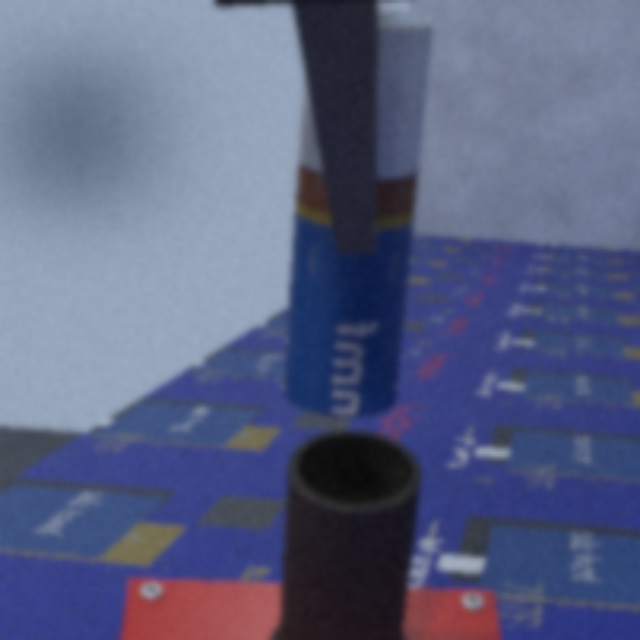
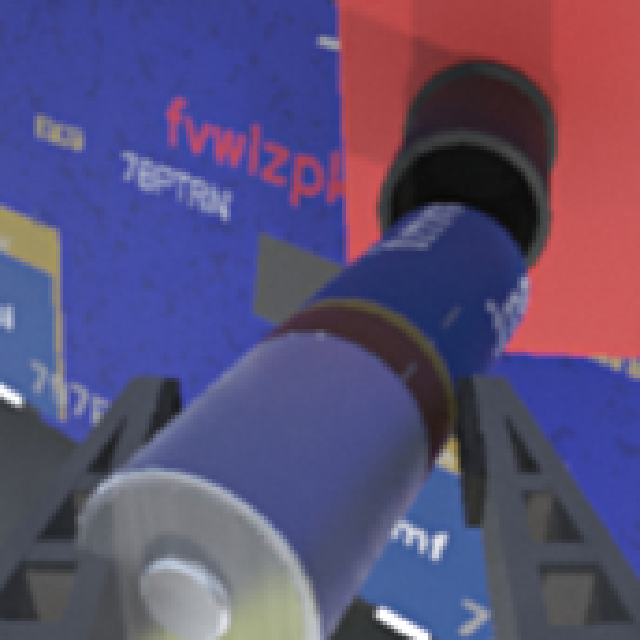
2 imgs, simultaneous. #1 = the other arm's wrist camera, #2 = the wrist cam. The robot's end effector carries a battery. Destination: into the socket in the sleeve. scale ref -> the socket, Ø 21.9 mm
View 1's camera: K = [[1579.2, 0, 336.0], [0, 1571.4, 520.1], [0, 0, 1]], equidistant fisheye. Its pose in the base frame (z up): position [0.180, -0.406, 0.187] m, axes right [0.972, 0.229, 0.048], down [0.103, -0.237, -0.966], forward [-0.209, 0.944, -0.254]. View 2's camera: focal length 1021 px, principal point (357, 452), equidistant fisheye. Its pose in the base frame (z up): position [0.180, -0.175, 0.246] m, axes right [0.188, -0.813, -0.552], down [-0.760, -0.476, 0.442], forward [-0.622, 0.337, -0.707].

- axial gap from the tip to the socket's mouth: 16 mm

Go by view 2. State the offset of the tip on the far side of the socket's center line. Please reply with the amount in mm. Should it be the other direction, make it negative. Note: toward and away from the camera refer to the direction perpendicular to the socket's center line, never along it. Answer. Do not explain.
+4
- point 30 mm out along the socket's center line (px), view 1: (366, 333)
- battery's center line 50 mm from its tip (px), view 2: (296, 466)

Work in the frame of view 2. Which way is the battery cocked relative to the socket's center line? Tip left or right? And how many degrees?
right, 12 deg
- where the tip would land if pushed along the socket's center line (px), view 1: (334, 465)
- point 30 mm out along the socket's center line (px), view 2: (446, 293)
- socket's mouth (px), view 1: (355, 467)
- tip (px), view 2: (452, 281)
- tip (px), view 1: (339, 396)
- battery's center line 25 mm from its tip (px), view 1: (350, 266)
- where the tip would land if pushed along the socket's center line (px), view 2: (460, 242)
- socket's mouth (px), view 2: (463, 216)
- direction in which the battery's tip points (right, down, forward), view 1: [-0.07, 0.89, 0.46]
